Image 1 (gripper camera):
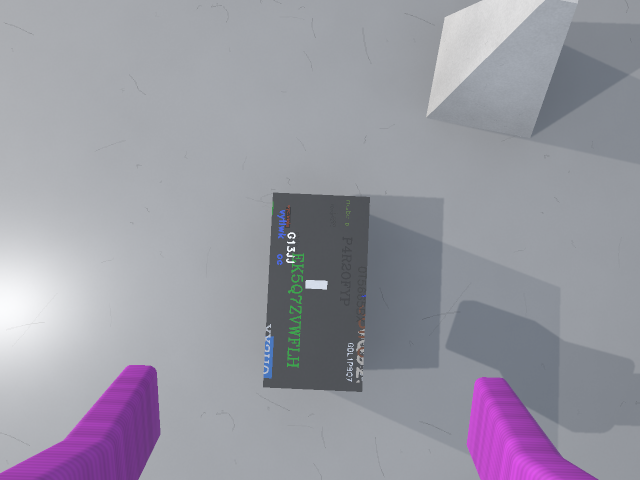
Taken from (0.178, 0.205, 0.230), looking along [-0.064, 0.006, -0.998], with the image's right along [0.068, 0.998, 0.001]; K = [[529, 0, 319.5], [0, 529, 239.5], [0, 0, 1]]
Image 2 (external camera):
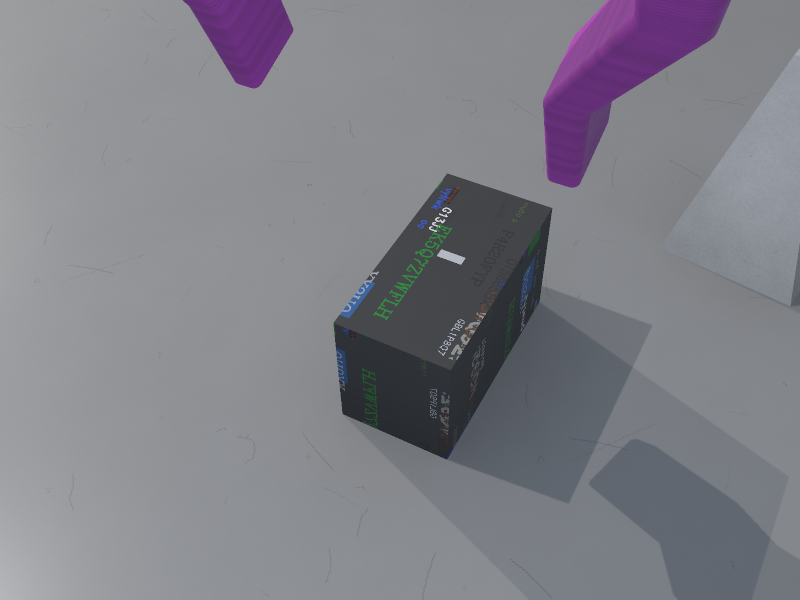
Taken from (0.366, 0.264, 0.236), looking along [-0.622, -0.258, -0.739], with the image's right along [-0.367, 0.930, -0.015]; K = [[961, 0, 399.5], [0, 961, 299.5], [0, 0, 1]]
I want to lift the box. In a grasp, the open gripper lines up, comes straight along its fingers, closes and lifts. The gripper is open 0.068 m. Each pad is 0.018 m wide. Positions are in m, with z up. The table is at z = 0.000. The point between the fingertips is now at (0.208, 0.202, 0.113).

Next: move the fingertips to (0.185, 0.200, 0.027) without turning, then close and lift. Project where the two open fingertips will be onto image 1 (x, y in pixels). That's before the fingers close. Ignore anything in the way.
(219, 290) and (396, 296)

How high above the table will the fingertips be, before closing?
0.027 m

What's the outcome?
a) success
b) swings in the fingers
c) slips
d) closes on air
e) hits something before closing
a

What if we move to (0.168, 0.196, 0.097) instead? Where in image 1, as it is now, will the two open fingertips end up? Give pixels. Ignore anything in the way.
(146, 231) and (415, 240)

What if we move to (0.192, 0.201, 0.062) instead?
(202, 312) and (417, 319)

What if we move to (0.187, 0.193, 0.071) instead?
(165, 303) and (391, 311)
